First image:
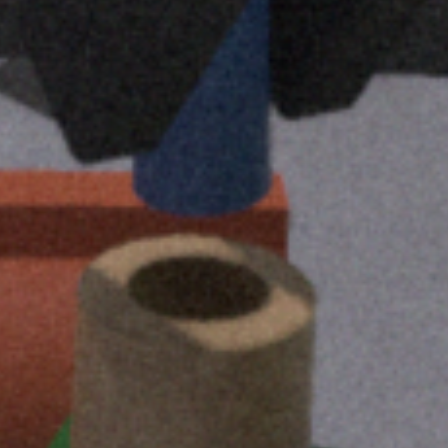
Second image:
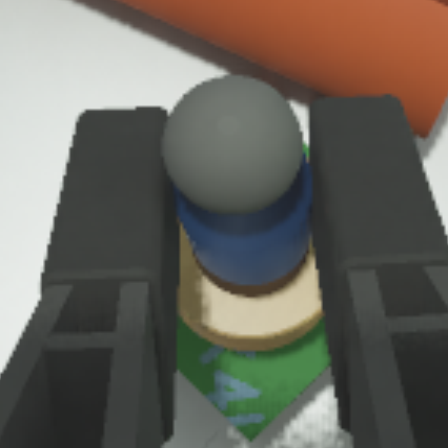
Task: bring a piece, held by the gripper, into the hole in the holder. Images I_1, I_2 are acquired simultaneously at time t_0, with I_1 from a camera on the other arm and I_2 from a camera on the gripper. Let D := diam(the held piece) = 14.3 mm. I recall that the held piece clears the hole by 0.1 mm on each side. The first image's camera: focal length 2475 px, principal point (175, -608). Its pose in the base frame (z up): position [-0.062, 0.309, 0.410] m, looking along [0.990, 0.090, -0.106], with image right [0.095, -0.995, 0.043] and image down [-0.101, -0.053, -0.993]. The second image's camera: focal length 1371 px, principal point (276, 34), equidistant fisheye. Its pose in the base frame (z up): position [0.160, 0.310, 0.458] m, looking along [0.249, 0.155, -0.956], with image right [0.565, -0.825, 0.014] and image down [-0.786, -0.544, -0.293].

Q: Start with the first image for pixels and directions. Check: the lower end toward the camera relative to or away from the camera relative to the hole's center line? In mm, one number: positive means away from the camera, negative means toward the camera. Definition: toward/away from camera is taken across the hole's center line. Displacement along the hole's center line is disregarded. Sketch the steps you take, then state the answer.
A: Lower end at (202, 190), hole at (197, 288)
Gap along the axis ≈ 10.5 mm
Pushed straight in, it lands at (197, 288)
Its miss has a component of 0.1 px toward the camera
Scale that way ≈ 4.54 px/mm
Offset = 0.1 / 4.54 = 0.0 mm
=> 0.0

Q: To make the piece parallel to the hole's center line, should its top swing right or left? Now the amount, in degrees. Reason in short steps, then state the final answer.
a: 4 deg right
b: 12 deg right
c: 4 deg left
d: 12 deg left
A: Lower end at (202, 190)
10 mm back along its center line: (200, 94)
If it were straight, that would be at (206, 95)
The difference has a component of 6.7 px left
At about 9.84 px/mm, that's 6.7 / 9.84 = 0.7 mm
Its top leans asin(0.7 / 10) = 4° that way, so its lower end points right
=> a

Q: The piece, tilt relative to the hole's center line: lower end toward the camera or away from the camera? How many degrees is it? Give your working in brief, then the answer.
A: Lower end at (202, 190)
10 mm back along its center line: (200, 94)
If it were straight, that would be at (206, 95)
The difference has a component of 1.2 px away from the camera
At about 3.81 px/mm, that's 1.2 / 3.81 = 0.3 mm
Its top leans asin(0.3 / 10) = 2° that way, so its lower end points toward the camera
=> Toward, 2 deg
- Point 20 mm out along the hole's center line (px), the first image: (206, 100)
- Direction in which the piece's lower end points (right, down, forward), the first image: [0.02, 1.00, 0.07]
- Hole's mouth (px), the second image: (250, 238)
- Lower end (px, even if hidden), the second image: (250, 225)
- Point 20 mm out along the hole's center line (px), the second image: (249, 211)
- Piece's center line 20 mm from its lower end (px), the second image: (241, 182)
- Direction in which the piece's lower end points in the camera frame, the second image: [0.03, 0.35, 0.94]
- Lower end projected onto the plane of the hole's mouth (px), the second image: (250, 238)
